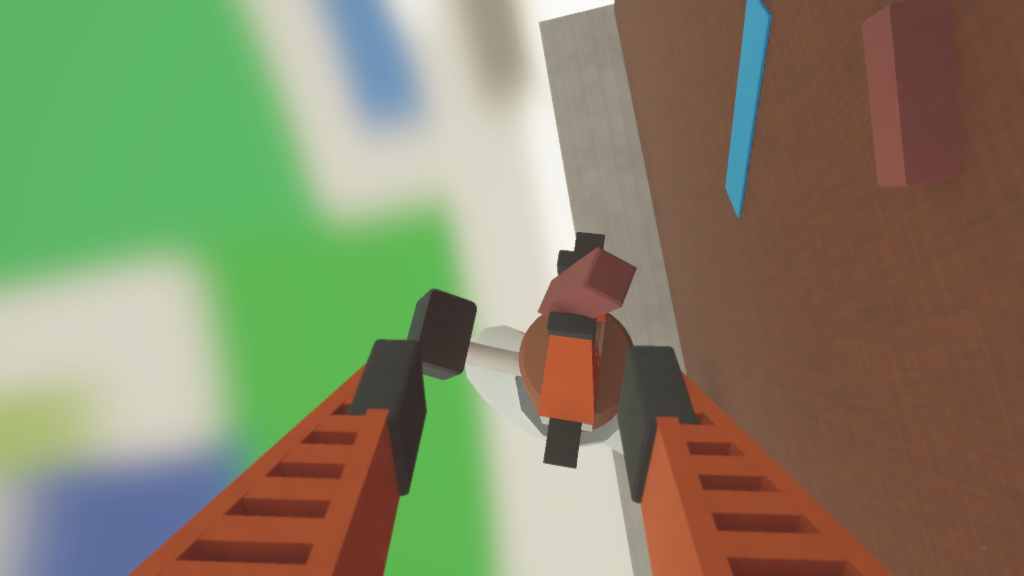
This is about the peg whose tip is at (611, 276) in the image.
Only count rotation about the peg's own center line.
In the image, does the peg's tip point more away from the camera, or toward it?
toward

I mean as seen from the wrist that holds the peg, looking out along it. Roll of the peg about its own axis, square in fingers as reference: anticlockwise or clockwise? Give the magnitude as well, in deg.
anticlockwise, 12.7°
